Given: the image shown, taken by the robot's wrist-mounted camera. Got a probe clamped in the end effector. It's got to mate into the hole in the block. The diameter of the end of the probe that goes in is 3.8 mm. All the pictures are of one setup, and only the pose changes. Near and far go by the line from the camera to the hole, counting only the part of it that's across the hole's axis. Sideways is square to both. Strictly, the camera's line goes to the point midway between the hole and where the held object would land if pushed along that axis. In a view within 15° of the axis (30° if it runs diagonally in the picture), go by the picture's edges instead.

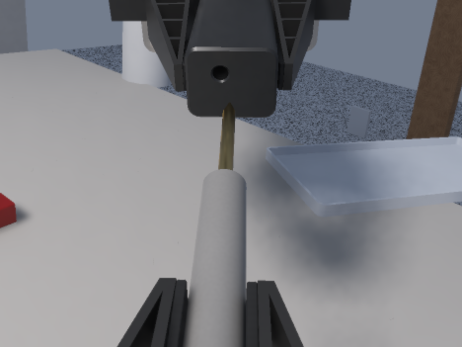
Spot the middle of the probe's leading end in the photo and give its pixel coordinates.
(229, 102)

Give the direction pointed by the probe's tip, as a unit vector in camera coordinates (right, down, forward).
[0.02, -0.53, 0.85]

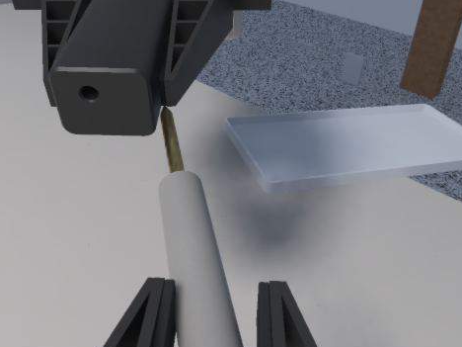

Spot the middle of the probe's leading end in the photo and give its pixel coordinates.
(164, 105)

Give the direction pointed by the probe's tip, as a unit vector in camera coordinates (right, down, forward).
[-0.22, -0.52, 0.83]

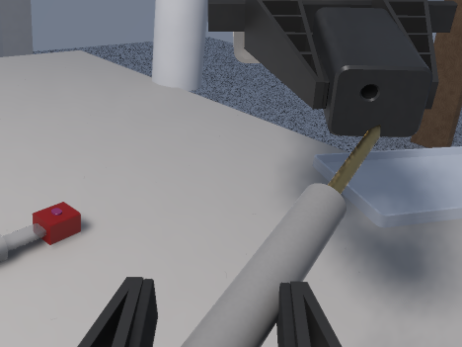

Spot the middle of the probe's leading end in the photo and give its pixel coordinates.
(380, 125)

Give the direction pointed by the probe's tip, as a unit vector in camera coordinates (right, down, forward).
[0.55, -0.44, 0.71]

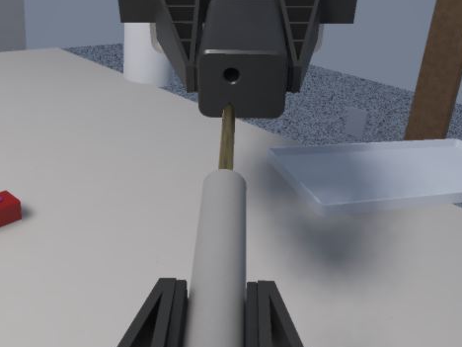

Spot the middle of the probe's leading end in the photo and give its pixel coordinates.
(229, 102)

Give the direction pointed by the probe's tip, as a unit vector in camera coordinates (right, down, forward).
[0.02, -0.53, 0.85]

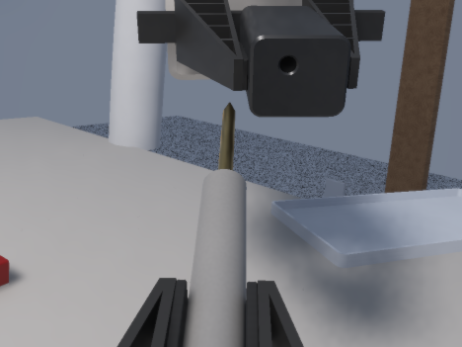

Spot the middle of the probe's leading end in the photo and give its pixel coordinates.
(229, 102)

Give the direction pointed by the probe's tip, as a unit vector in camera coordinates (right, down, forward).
[0.02, -0.53, 0.85]

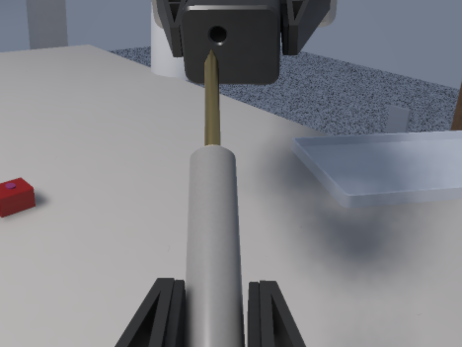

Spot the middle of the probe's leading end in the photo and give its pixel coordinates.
(211, 49)

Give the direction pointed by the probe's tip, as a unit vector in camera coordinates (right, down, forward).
[-0.04, -0.74, 0.67]

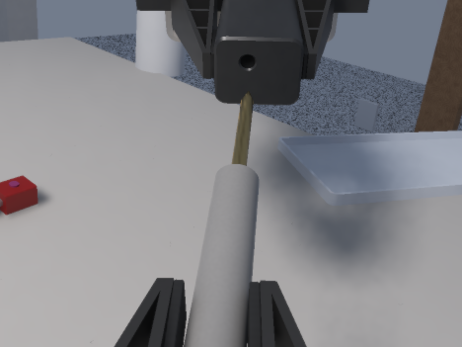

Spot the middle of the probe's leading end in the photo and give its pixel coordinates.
(248, 91)

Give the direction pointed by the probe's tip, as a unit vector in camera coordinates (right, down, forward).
[0.09, -0.58, 0.81]

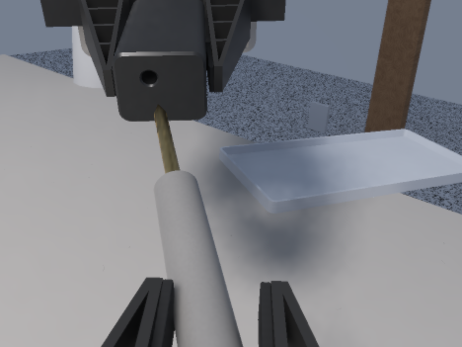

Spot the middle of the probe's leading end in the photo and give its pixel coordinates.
(158, 105)

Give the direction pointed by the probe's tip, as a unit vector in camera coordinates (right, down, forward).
[-0.24, -0.52, 0.82]
